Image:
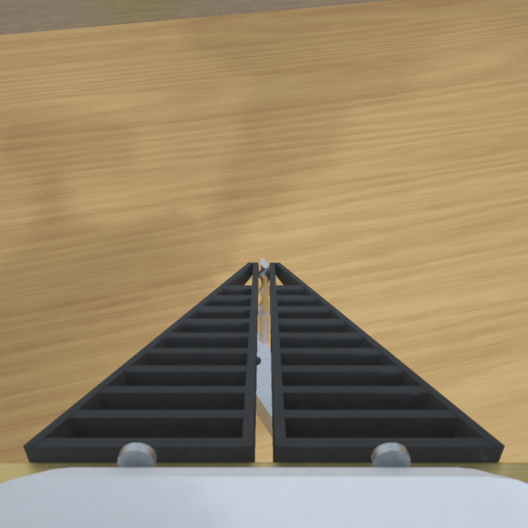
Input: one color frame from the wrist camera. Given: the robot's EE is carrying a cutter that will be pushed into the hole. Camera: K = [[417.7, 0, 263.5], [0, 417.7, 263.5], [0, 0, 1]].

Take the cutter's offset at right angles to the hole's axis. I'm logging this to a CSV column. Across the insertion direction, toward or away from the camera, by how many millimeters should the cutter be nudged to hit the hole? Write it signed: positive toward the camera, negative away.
-3.3
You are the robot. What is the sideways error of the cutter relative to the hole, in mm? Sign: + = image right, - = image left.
+2.7 mm
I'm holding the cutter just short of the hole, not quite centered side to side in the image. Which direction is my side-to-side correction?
Leftward.
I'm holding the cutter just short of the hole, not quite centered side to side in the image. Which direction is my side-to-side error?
Rightward.
